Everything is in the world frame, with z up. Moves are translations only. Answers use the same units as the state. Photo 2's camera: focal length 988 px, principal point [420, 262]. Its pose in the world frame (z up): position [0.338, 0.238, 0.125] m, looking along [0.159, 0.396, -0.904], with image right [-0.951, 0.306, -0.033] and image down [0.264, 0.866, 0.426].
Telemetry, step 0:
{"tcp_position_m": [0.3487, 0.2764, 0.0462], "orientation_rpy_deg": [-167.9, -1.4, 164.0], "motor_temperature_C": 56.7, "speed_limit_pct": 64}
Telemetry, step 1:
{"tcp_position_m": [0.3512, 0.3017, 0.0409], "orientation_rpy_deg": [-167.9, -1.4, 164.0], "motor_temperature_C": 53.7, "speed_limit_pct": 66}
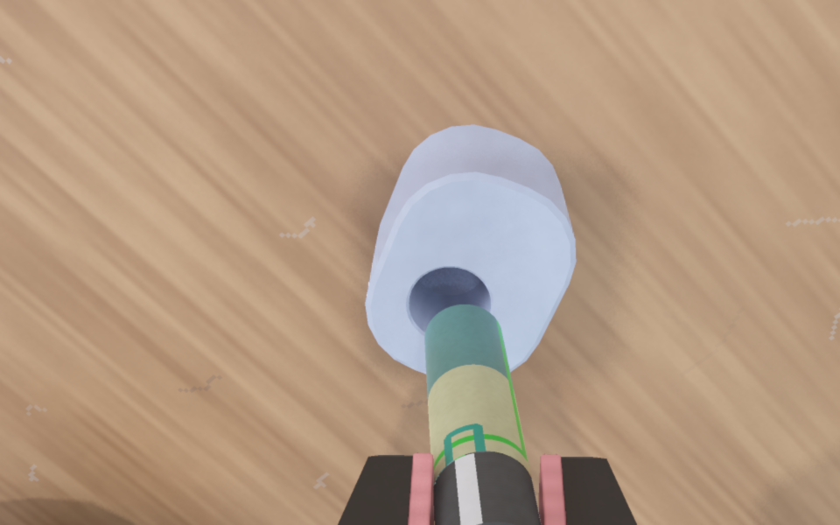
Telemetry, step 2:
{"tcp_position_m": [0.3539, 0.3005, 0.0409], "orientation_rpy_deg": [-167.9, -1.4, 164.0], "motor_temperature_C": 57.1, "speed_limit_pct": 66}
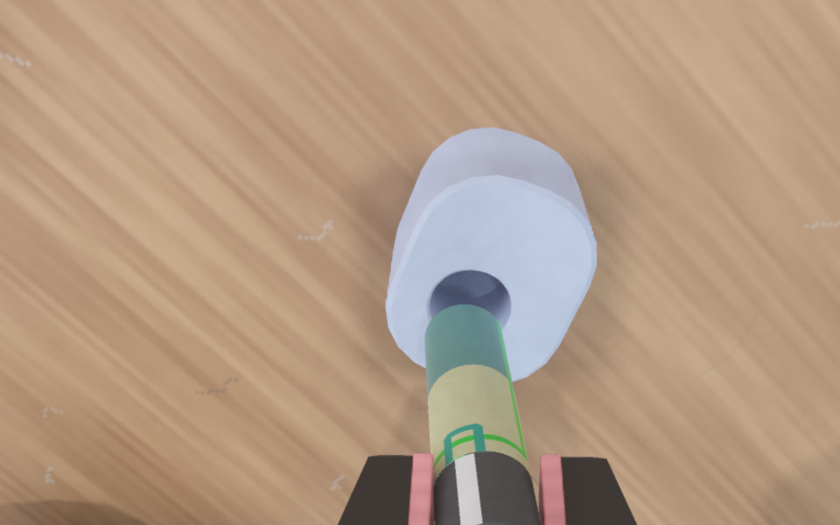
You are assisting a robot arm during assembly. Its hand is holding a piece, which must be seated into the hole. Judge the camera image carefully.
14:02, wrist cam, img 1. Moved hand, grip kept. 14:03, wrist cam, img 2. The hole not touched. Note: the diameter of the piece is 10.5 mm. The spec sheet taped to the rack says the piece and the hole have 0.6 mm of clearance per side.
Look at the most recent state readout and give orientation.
[-167.9, -1.4, 164.0]
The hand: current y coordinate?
0.3005 m
